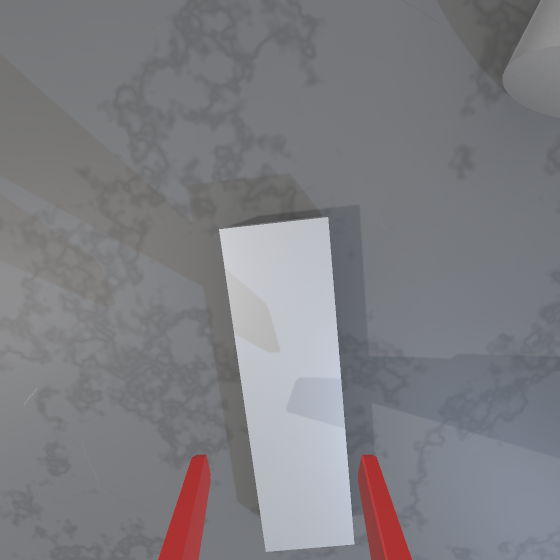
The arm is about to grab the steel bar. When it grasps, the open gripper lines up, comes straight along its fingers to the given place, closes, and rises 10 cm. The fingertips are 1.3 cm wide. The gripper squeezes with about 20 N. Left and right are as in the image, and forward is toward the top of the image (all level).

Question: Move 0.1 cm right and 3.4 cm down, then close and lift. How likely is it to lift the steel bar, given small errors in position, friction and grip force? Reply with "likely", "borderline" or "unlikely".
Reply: borderline

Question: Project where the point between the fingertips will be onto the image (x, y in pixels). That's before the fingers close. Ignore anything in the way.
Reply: (287, 401)

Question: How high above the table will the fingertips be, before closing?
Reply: 0.9 cm

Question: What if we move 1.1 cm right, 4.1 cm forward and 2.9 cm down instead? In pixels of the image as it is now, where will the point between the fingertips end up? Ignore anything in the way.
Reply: (315, 305)

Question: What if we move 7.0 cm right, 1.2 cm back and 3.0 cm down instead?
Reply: (463, 435)

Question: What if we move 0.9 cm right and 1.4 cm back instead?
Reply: (313, 505)
